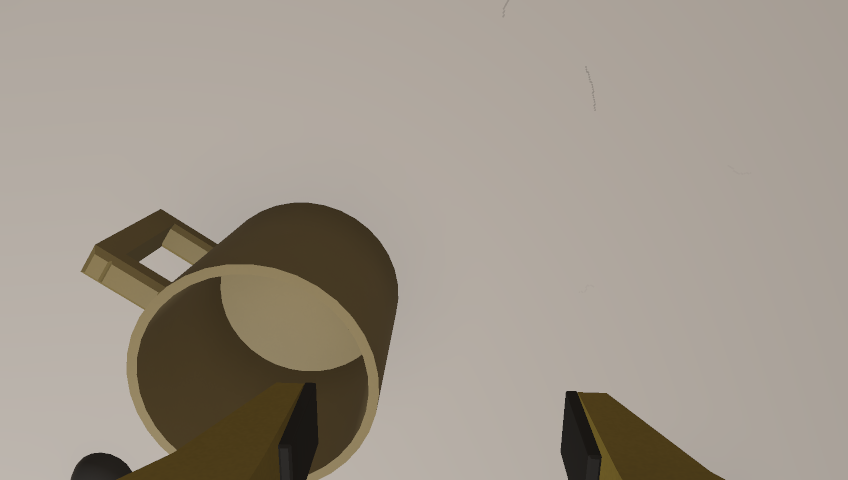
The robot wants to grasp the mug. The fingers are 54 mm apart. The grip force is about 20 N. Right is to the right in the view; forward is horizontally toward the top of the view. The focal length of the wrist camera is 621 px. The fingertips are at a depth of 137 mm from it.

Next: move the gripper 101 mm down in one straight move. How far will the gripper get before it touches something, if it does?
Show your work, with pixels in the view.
Path of the gripper's tip: [439, 417] to [443, 266]
Height above the table: 150 mm to 49 mm
After 65 mm, a finger hits the mug at [352, 319].
Answer: About 65 mm

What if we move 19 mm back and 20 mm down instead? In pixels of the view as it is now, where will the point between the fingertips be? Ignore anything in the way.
[439, 437]

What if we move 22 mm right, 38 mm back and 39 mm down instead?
[514, 458]
